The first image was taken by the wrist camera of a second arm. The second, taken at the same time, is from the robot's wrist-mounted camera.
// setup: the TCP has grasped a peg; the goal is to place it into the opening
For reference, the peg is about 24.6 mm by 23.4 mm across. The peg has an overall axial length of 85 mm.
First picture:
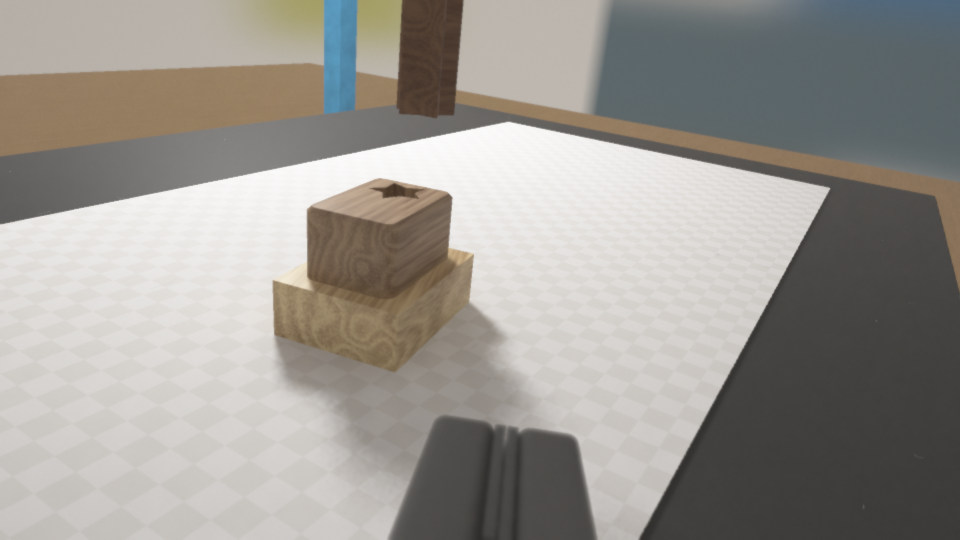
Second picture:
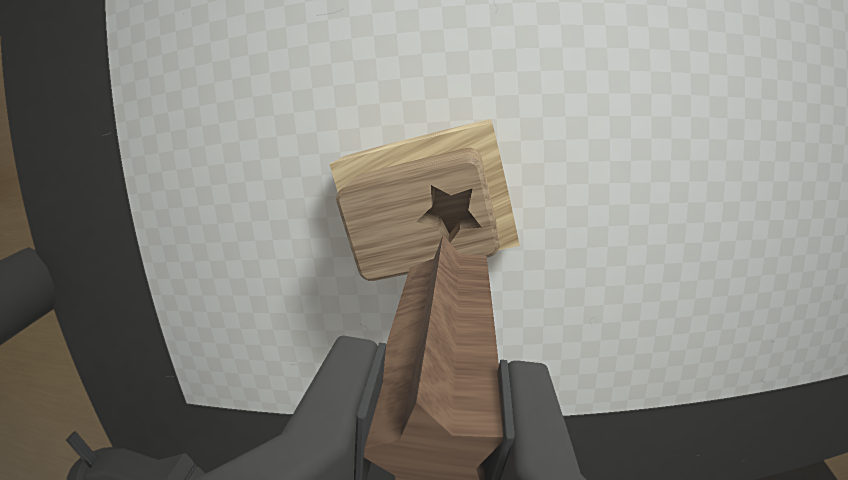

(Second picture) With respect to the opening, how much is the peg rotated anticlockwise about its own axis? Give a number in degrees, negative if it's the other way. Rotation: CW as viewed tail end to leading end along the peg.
-22
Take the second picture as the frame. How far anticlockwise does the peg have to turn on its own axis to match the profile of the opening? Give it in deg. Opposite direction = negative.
22
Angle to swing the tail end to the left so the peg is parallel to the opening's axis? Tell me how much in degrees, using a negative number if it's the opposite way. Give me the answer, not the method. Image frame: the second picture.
1
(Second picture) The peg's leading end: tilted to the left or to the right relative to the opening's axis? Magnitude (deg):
left, 1 degree
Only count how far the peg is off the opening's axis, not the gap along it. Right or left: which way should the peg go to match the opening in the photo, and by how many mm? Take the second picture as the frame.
Left, 3.5 mm
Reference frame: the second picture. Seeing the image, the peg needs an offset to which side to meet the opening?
The left
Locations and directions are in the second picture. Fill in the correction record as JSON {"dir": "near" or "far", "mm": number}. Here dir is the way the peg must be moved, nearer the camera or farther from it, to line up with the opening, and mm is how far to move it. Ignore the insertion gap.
{"dir": "near", "mm": 9.4}
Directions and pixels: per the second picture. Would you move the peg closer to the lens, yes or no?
Yes
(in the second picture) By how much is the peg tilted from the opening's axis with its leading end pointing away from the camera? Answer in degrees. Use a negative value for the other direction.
1
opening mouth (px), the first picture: (398, 191)
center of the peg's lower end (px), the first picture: (423, 112)
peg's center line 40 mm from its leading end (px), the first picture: (430, 8)
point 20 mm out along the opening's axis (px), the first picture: (400, 146)
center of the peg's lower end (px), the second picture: (450, 273)
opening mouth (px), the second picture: (449, 214)
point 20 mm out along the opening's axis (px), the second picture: (446, 229)
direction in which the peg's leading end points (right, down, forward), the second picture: [0.08, -0.30, 0.95]
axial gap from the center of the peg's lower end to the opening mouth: 35.5 mm
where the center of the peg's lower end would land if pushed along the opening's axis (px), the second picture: (454, 238)
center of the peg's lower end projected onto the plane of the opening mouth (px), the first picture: (418, 195)
